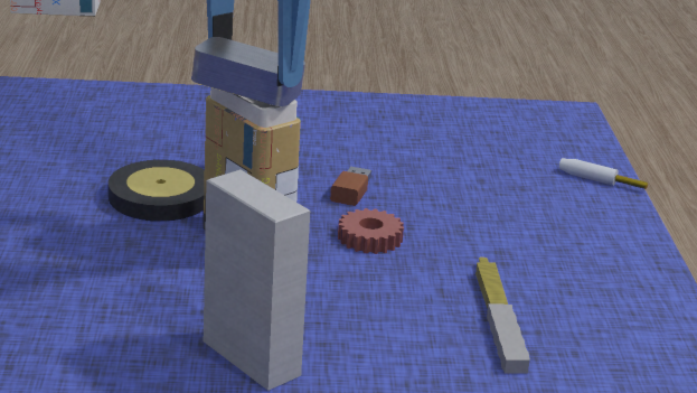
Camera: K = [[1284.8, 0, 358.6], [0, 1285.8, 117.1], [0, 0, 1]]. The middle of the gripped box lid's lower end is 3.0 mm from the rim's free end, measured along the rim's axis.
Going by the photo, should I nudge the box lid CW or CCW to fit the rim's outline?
Nudge it 30° CW.

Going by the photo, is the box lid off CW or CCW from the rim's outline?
It's off 30° CCW.

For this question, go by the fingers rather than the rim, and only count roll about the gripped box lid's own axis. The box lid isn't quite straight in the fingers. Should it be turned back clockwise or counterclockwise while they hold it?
It should be turned back clockwise, 31 degrees.

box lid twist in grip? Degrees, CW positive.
-31°

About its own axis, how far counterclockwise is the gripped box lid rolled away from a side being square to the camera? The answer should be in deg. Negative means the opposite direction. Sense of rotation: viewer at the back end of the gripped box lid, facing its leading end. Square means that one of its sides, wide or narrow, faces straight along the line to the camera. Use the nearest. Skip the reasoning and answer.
-21

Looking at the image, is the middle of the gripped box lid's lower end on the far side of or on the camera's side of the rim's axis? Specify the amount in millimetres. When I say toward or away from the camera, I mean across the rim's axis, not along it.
camera's side, 2.4 mm

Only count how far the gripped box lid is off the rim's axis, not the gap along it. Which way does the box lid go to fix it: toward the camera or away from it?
Away from the camera, 2.4 mm.

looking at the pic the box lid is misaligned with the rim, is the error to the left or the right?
to the left

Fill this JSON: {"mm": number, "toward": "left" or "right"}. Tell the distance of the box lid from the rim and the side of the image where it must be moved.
{"mm": 3.4, "toward": "right"}

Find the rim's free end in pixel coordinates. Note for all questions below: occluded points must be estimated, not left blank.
(253, 91)

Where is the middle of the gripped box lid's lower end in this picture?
(246, 86)

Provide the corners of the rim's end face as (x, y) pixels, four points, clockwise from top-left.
(208, 80), (243, 72), (299, 102), (263, 111)

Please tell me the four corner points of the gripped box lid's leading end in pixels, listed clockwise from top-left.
(187, 80), (210, 65), (303, 92), (284, 108)

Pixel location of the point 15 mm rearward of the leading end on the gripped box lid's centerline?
(250, 56)

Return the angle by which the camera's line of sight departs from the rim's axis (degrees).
68°

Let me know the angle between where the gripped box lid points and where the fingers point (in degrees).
6°

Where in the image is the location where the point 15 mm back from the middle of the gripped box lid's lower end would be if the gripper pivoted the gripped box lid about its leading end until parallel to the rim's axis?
(247, 56)

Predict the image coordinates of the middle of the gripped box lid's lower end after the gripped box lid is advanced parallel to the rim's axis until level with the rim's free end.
(245, 92)
